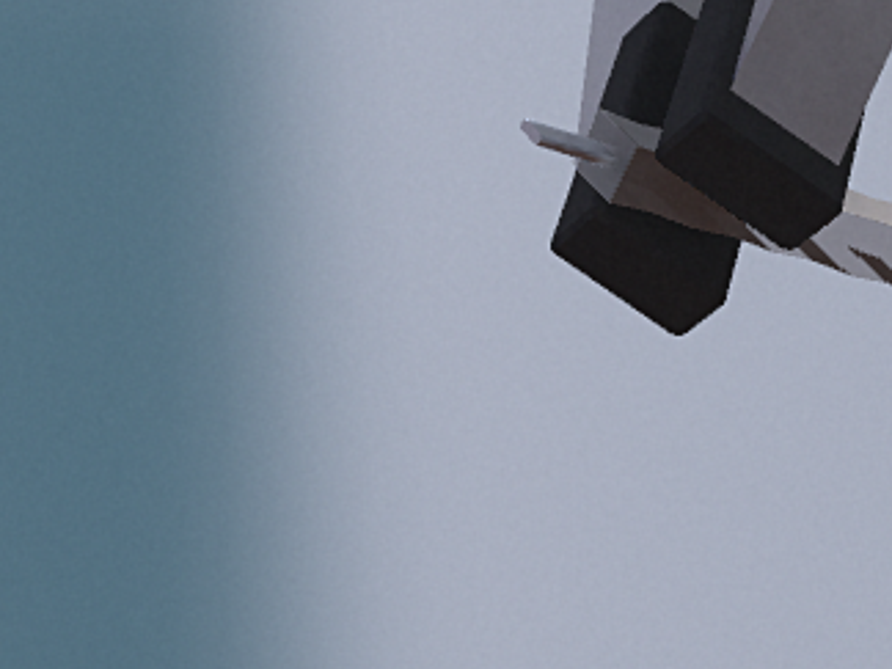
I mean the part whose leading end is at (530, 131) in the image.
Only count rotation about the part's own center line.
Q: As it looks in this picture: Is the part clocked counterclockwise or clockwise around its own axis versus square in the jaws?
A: Counterclockwise
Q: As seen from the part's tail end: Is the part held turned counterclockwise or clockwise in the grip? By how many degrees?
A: Clockwise, 32°
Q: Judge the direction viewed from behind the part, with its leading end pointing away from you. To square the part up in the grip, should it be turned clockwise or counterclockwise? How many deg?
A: Counterclockwise, 32°
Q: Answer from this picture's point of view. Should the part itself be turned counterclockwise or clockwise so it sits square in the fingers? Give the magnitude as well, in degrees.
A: Clockwise, 32°
